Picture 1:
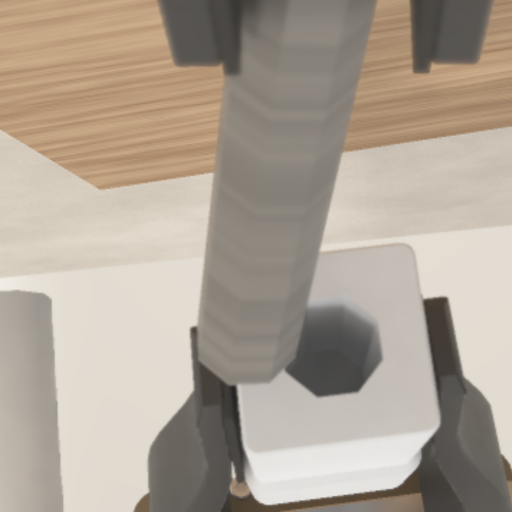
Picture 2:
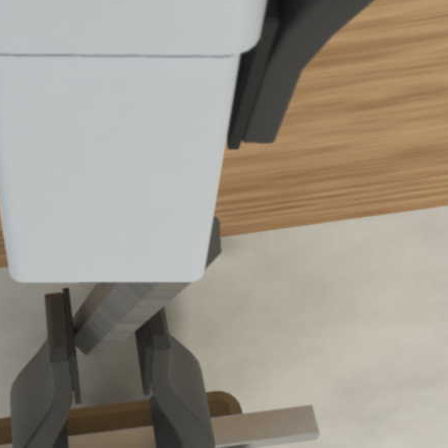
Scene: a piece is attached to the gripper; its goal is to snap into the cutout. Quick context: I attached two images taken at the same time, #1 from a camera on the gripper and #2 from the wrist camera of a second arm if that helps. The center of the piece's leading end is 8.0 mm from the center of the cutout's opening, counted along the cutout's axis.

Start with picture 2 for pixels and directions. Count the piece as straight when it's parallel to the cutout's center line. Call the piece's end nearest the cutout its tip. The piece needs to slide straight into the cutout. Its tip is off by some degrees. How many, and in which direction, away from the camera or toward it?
18 degrees, toward the camera.
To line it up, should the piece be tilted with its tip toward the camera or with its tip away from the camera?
Tilt it 18° with its tip away from the camera.
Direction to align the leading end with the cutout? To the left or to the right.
Left
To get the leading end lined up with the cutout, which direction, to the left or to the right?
Left
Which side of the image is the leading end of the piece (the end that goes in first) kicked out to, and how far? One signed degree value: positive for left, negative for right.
-10°
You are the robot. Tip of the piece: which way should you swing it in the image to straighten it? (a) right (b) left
b
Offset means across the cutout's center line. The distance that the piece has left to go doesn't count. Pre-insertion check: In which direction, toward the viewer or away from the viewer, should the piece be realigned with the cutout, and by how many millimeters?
Toward the viewer, 1 mm
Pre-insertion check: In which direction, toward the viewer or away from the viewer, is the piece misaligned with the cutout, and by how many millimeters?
Away from the viewer, 1 mm
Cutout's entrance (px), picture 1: (331, 345)
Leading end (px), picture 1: (246, 341)
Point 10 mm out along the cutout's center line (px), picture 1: (333, 330)
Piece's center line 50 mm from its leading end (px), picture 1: (292, 61)
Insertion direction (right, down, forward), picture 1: [-0.04, 0.35, 0.94]
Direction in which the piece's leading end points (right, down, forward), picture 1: [-0.15, 0.65, 0.75]
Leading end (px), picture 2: (181, 235)
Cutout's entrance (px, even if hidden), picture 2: (107, 204)
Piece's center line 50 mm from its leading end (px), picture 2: (122, 301)
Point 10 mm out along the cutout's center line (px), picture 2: (107, 245)
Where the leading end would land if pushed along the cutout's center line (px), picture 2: (185, 202)
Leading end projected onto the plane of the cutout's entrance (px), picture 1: (248, 353)
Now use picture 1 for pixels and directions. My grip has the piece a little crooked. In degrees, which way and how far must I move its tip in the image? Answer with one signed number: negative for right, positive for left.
-6°
